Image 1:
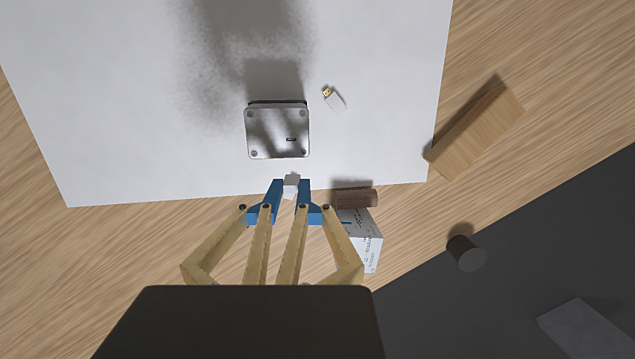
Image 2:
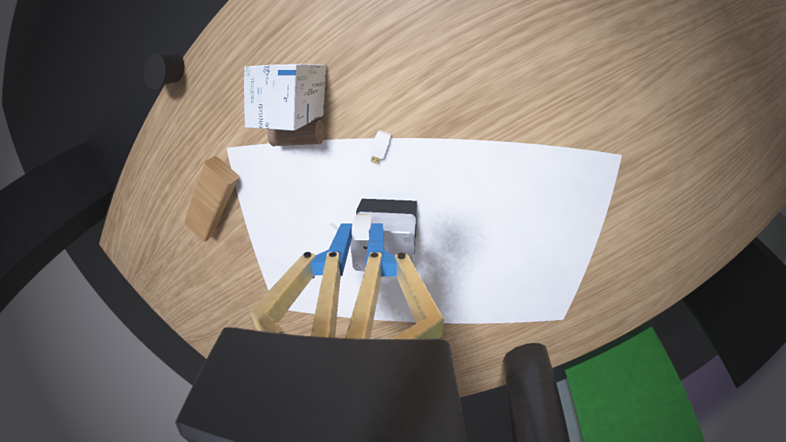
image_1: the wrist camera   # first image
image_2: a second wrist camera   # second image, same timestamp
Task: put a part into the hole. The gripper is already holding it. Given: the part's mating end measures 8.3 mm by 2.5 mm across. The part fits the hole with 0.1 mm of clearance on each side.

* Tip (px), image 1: [293, 175]
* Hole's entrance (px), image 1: [291, 139]
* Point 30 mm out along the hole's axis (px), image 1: [291, 149]
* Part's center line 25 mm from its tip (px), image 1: [291, 187]
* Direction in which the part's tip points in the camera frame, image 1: [0.00, -0.38, 0.93]
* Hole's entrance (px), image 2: [368, 247]
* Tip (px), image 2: [364, 215]
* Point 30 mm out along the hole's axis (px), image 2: [361, 270]
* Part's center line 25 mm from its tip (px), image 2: [361, 232]
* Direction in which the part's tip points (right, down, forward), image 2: [0.00, -0.49, 0.87]
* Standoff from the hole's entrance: 3 mm
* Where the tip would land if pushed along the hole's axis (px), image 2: [365, 213]
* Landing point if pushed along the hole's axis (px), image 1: [293, 174]
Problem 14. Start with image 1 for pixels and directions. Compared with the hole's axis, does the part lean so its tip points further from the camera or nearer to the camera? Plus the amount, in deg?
0°
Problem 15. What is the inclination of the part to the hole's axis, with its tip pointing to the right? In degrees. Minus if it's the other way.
6
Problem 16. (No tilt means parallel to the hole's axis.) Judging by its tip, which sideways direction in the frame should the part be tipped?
Left
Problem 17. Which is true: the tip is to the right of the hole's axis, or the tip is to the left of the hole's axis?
Right
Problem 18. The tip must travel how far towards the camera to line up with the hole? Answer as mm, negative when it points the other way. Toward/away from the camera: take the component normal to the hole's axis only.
32
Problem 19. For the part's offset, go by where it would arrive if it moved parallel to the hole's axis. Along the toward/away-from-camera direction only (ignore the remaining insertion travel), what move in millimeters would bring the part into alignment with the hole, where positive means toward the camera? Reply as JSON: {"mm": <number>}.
{"mm": 32}
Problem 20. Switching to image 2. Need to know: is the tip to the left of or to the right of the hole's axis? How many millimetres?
Left, 12 mm
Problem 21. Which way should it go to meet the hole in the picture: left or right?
Right
